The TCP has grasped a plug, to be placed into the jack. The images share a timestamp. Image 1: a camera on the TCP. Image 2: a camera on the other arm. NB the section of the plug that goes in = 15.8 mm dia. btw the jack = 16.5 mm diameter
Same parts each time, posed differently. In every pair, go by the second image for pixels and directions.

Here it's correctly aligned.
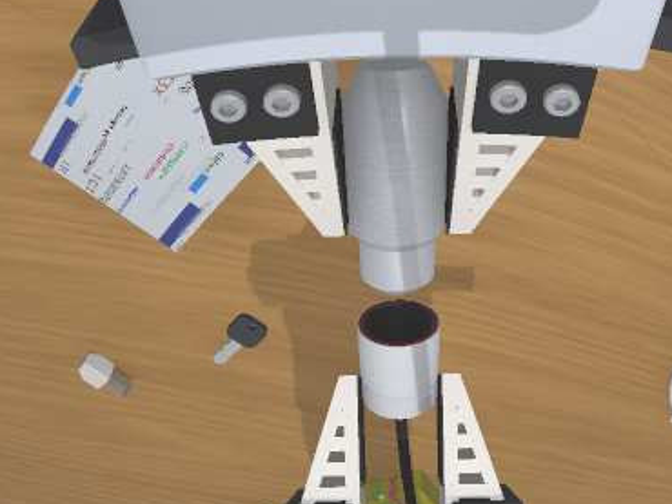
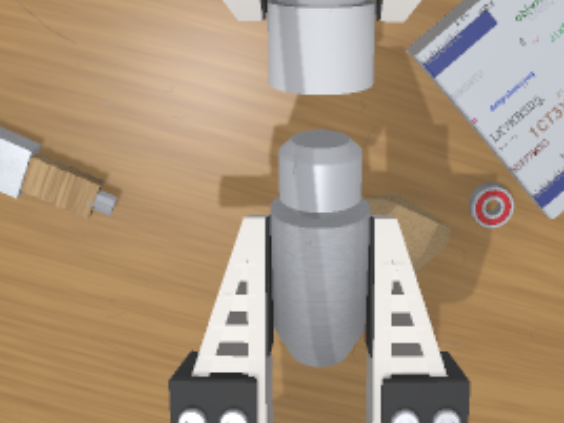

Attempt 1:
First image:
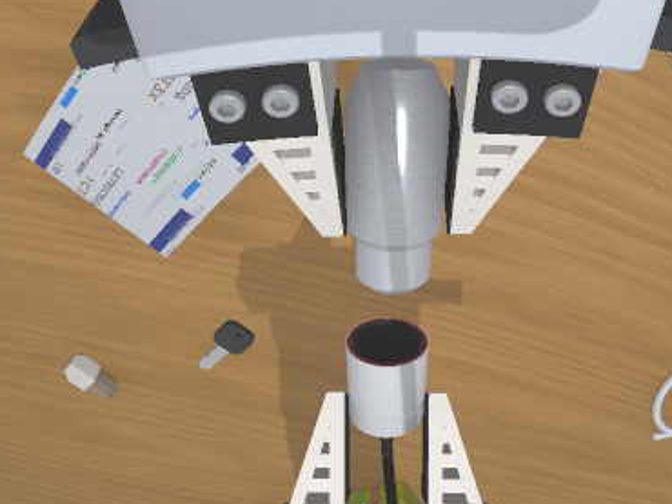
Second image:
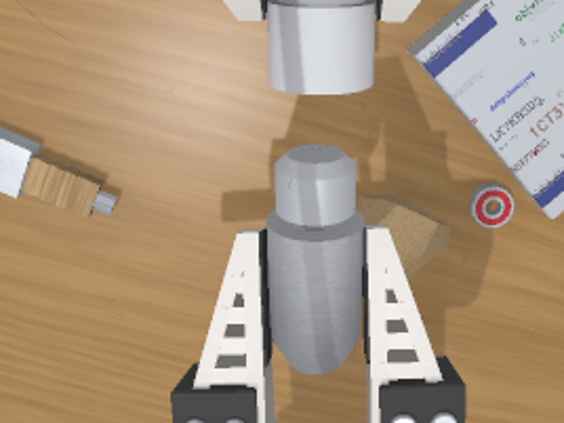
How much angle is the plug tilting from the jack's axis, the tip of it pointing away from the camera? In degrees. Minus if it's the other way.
0
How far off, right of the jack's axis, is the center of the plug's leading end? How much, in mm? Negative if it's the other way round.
-1.0
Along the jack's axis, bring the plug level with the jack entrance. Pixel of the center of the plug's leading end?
[315, 78]
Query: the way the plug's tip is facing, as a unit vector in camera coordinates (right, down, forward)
[0.01, -0.87, -0.48]

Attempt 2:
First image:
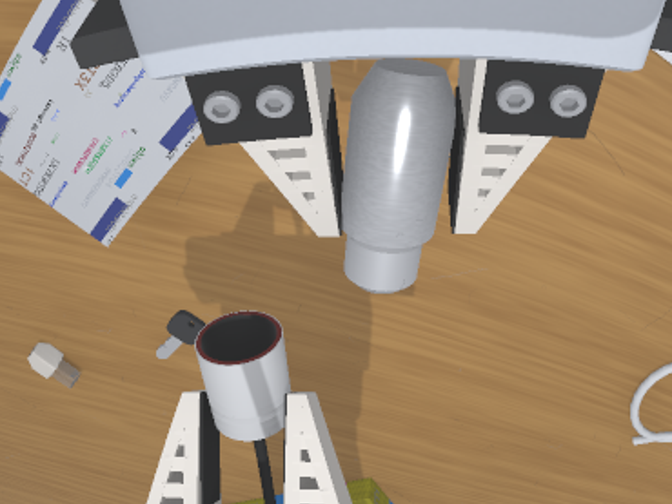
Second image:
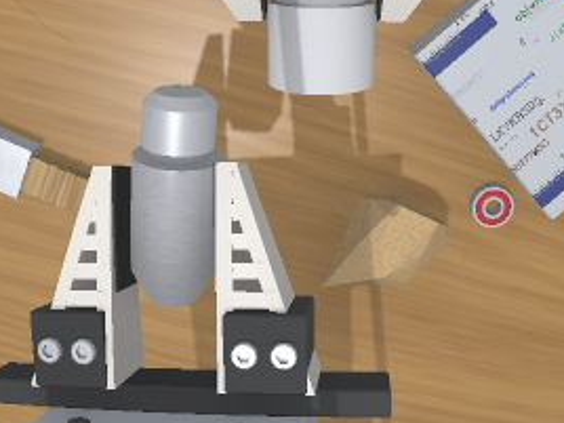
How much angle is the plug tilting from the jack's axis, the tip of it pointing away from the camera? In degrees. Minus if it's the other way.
0
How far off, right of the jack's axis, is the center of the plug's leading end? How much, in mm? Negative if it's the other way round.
-27.0
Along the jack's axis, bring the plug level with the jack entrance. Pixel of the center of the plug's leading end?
[179, 66]
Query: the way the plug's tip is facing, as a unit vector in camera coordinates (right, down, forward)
[0.12, -0.88, -0.46]

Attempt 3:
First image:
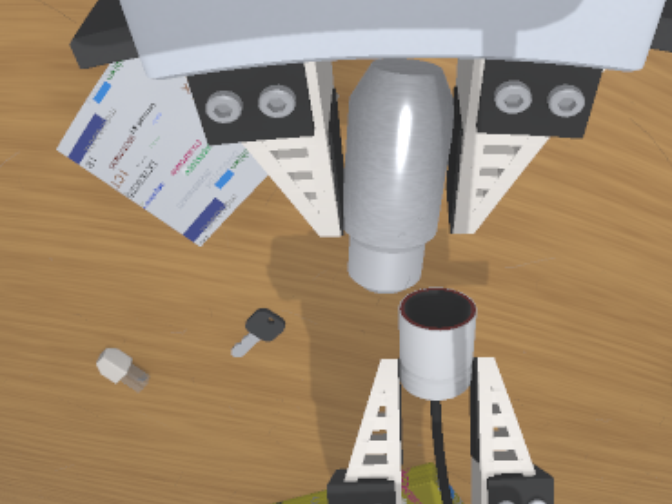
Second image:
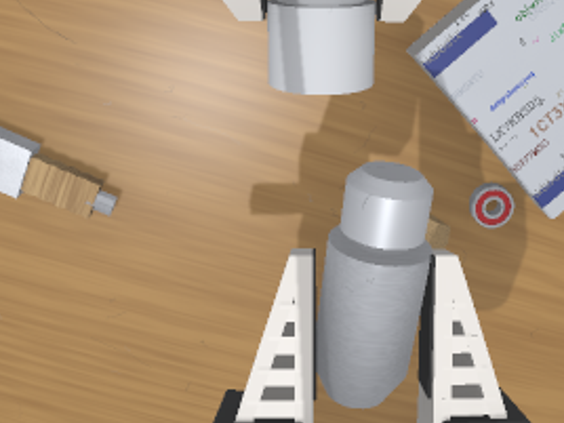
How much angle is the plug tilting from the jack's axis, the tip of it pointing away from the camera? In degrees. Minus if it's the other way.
+3
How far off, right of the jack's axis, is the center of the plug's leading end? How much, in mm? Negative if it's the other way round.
+13.2
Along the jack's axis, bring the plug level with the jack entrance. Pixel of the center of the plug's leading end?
[395, 95]
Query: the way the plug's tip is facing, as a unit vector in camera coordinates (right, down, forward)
[0.12, -0.89, -0.44]
